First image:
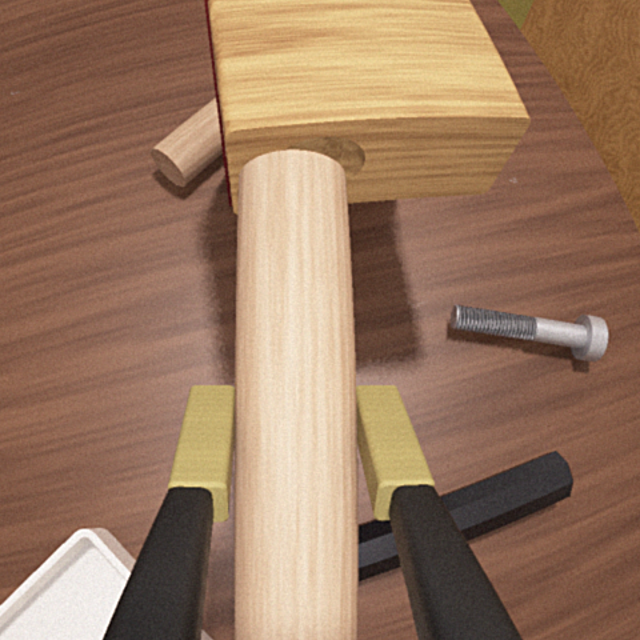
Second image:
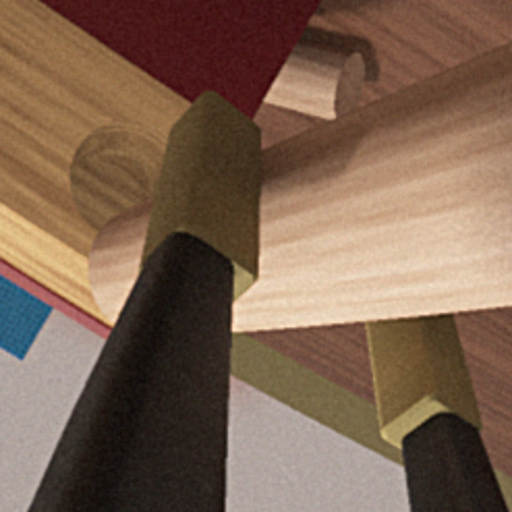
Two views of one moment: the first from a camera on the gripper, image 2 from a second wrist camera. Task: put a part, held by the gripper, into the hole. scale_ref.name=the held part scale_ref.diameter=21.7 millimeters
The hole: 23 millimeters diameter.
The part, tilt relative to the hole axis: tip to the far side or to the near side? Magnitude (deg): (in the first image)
near side, 2°

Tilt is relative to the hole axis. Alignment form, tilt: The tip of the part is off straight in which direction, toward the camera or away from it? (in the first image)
The tip is off straight by 2° toward the camera.

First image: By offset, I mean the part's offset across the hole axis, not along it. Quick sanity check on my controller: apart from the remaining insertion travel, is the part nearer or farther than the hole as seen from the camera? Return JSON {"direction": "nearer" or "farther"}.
{"direction": "nearer"}

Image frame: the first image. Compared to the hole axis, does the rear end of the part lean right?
no

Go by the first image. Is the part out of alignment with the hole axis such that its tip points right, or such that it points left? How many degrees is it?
right, 8°
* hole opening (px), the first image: [318, 165]
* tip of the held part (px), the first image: [292, 179]
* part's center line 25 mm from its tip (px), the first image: [294, 294]
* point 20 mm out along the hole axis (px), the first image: [334, 237]
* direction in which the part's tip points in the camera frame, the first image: [0.00, -0.98, 0.19]
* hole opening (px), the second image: [131, 180]
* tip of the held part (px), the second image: [150, 271]
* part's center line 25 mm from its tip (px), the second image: [221, 253]
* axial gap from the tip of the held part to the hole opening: 13.8 mm
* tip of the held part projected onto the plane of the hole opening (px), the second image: [131, 280]
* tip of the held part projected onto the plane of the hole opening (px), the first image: [282, 128]

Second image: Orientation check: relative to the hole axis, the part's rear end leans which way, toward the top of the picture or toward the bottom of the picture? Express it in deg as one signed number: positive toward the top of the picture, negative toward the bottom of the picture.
-1
